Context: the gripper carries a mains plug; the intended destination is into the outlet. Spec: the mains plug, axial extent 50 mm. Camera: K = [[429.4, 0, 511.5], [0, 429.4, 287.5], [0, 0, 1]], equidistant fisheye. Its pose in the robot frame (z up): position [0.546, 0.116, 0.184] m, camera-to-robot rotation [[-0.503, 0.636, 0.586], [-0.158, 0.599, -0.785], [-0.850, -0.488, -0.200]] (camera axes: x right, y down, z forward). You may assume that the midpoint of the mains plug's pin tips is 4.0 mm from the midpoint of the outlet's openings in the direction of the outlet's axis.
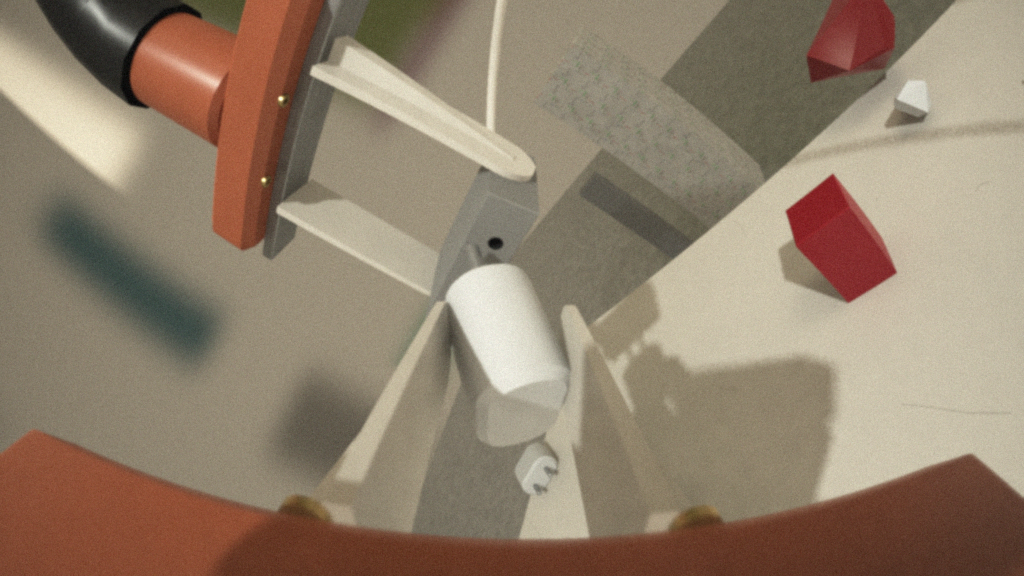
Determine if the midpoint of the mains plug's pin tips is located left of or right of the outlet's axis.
Left

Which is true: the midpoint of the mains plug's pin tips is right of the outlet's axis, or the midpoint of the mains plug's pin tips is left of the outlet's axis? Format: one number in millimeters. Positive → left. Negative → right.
3.3

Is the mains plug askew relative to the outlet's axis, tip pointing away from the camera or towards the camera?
Towards

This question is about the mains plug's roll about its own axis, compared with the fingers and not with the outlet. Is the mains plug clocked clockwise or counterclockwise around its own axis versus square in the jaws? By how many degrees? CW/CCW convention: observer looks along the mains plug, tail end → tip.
1° clockwise
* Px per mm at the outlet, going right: 3.2

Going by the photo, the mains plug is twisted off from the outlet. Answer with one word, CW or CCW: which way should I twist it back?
CW

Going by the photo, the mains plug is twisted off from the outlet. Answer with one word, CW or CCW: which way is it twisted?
CCW

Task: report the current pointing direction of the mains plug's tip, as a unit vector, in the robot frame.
[0.05, -0.87, 0.49]

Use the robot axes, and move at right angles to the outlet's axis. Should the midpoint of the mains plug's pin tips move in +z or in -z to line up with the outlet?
-z
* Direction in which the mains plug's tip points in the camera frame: [-0.31, -0.73, 0.61]

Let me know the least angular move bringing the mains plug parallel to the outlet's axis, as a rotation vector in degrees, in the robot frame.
[20, 0, -3]
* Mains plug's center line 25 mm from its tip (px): (495, 335)

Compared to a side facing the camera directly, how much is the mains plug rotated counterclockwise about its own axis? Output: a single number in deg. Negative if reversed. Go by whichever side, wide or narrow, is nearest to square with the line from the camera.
-12
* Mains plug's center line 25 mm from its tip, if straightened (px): (464, 331)
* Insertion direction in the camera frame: [0.01, -0.67, 0.74]
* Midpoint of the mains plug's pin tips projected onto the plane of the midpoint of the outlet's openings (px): (473, 262)
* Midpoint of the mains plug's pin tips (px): (472, 270)

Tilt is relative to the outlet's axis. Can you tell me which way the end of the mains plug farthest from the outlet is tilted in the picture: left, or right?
Right

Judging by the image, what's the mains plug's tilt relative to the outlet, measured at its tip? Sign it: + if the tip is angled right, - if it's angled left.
-19°
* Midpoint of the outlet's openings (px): (483, 265)
